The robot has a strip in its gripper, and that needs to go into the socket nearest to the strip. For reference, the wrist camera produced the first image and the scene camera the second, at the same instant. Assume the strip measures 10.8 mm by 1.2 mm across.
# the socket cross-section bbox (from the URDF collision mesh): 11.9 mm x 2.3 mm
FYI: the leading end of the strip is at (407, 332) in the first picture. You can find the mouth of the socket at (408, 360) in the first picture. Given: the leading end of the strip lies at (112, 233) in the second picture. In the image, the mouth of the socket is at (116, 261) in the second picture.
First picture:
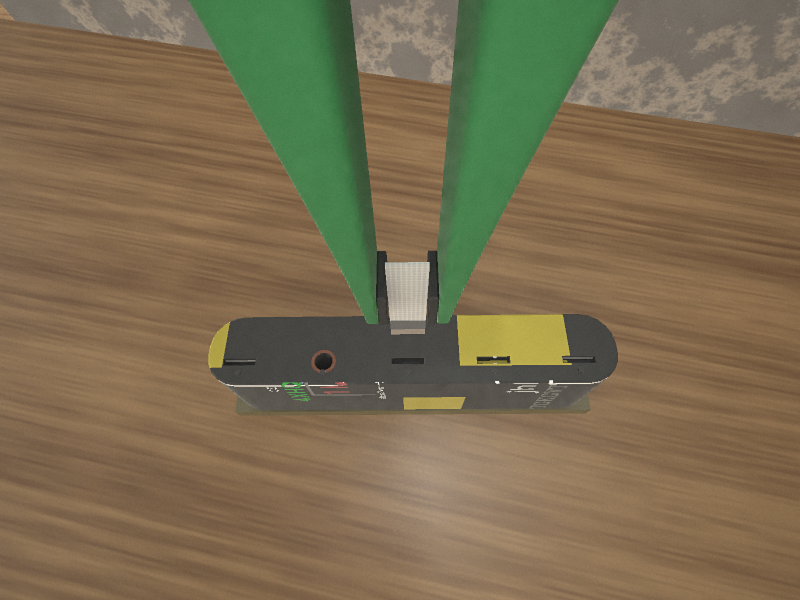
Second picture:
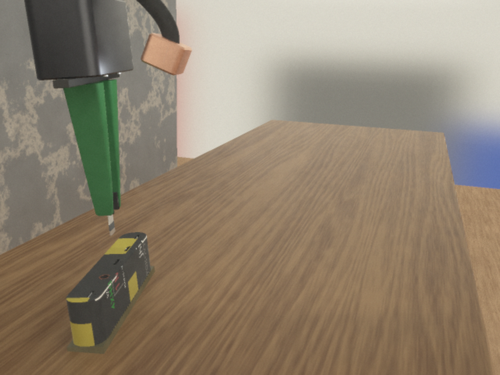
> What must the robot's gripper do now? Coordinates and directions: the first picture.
It's lined up and straight, so slide it straight in.
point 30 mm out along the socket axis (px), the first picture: (407, 328)
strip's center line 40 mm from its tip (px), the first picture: (407, 268)
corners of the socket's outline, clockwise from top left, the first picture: (392, 357), (424, 357), (424, 363), (392, 363)
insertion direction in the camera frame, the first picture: [0.02, 0.45, 0.89]
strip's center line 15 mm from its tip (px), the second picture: (110, 217)
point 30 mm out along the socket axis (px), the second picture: (112, 230)
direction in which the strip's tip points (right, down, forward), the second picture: [0.06, 0.96, 0.26]
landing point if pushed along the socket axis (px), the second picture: (116, 261)
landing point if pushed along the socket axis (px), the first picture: (408, 360)
